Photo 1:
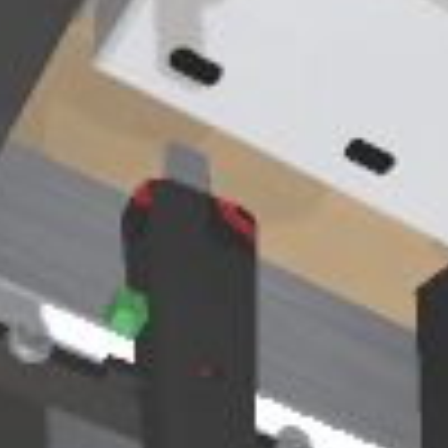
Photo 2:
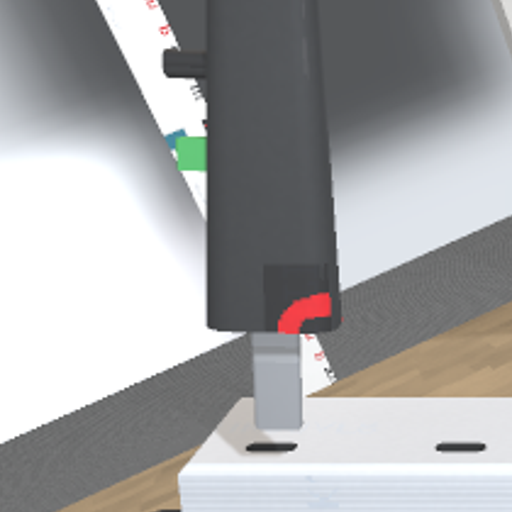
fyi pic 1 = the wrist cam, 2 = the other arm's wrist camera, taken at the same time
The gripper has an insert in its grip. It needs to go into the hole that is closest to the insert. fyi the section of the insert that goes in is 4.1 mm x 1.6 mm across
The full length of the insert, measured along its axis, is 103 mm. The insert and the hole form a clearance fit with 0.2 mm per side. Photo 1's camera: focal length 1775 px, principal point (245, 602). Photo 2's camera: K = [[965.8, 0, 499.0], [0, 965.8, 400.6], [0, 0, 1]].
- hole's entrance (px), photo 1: (195, 66)
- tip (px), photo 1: (185, 154)
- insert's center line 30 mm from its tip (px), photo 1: (197, 395)
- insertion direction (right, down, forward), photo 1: [-0.02, -0.77, 0.64]
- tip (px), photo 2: (279, 427)
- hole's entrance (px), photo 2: (271, 447)
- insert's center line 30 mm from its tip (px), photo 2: (266, 73)
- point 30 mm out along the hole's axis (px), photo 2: (245, 124)
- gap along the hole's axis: 4.1 mm
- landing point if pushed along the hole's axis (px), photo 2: (282, 469)
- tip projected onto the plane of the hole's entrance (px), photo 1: (185, 126)
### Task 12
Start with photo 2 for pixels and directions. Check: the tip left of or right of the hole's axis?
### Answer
right
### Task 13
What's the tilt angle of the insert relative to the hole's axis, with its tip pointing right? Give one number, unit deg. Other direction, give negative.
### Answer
-2
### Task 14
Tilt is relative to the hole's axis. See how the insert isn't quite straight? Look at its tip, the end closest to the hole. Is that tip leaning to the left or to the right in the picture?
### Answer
Left
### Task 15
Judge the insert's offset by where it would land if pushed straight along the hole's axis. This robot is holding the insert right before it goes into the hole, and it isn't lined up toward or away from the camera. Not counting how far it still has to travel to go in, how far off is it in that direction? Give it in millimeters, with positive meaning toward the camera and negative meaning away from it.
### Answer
+6.1 mm
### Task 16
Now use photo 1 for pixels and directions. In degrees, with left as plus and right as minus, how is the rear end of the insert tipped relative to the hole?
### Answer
-2°
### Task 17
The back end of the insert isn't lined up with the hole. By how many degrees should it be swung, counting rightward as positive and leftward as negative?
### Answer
-2°
